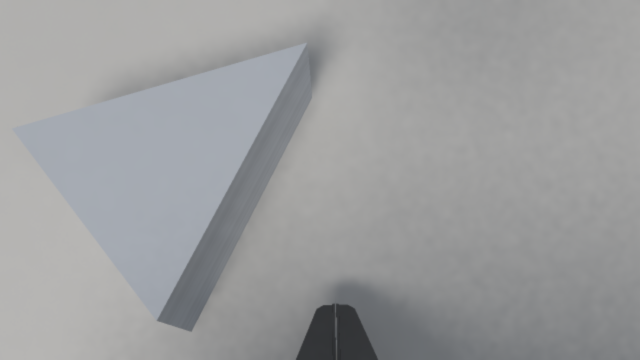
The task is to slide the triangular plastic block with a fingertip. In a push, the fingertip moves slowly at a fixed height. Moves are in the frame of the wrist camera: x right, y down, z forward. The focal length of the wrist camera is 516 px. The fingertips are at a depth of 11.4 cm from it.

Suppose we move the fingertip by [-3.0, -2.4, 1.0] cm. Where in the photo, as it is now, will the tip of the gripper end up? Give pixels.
[209, 198]

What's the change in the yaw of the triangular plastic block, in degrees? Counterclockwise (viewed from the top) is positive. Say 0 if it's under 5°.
0
